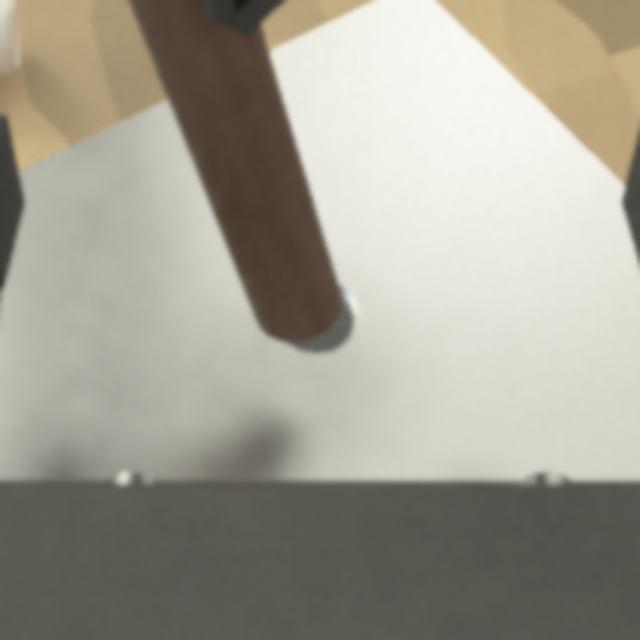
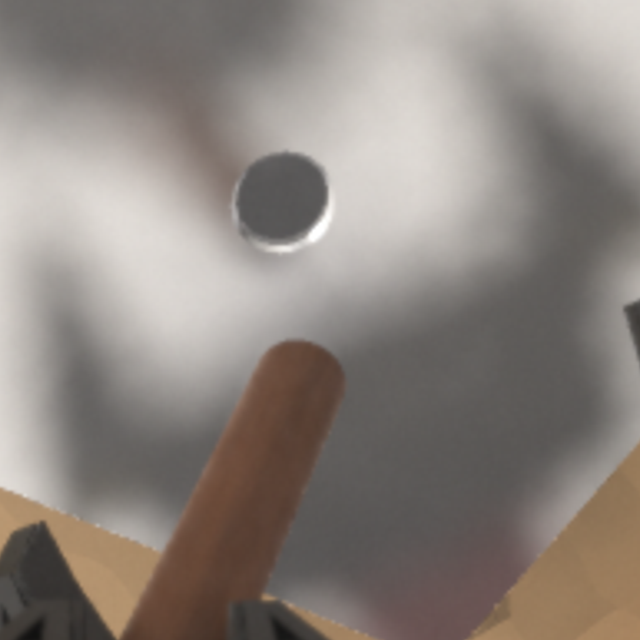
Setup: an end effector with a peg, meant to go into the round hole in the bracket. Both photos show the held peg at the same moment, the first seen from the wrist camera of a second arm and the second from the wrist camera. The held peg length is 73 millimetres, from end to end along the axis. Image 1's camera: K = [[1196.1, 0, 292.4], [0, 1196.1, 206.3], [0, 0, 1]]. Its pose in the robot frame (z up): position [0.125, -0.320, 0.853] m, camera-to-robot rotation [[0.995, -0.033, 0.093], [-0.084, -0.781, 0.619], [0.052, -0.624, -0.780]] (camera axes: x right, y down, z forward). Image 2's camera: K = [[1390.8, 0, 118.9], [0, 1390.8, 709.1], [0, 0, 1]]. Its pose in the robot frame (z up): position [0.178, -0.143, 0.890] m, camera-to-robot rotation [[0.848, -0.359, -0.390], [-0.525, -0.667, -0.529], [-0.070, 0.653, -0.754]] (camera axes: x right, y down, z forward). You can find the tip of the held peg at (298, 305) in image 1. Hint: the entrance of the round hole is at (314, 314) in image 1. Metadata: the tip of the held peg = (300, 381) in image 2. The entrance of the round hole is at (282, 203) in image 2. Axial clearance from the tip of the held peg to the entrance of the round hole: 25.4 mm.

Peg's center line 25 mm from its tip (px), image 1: (257, 186)
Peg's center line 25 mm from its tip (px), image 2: (253, 484)
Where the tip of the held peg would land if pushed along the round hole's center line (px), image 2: (284, 296)

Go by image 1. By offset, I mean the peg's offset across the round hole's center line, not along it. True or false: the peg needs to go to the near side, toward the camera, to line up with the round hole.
False

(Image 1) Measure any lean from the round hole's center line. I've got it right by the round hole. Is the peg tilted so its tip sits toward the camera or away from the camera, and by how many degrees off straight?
Tip toward the camera, 3°

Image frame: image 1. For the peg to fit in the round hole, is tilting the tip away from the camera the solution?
Yes
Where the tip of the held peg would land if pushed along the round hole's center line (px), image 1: (281, 386)
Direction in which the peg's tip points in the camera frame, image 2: [0.32, -0.67, 0.67]
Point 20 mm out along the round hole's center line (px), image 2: (295, 265)
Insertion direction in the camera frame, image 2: [0.00, -0.68, 0.73]

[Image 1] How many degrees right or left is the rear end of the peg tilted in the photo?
19° left.

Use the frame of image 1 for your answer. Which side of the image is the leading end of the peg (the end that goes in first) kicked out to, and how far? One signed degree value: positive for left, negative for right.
-19°
